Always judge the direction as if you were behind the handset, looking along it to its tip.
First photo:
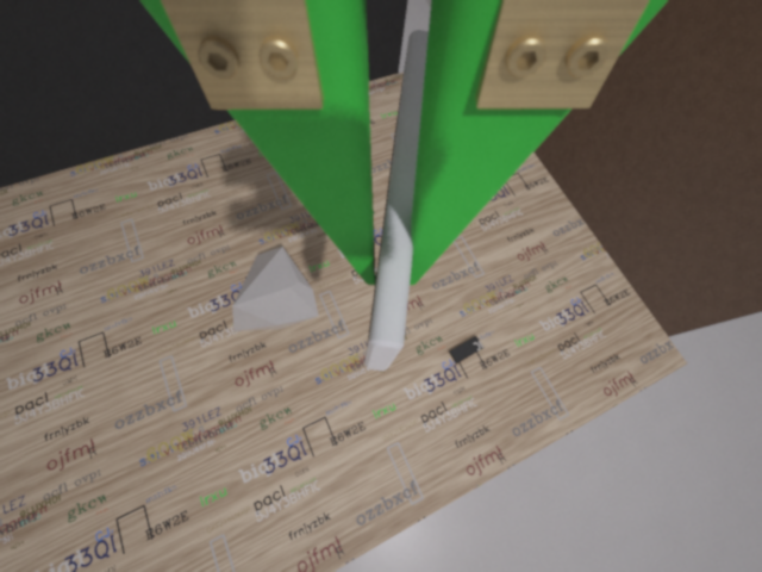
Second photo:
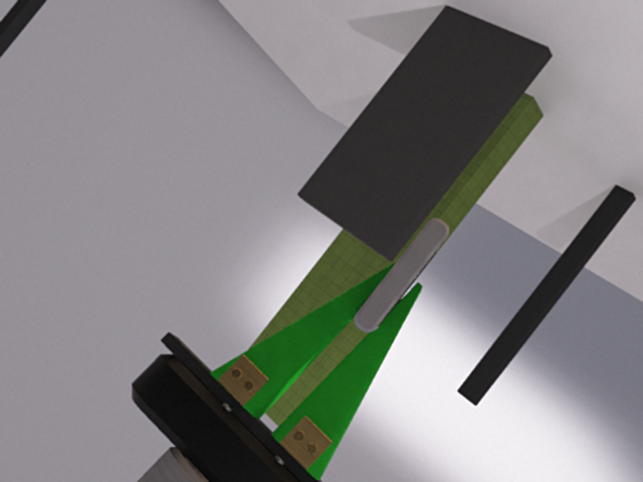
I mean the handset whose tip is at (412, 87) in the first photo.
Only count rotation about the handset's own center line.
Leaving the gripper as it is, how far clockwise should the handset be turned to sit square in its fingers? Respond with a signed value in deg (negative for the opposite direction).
-5
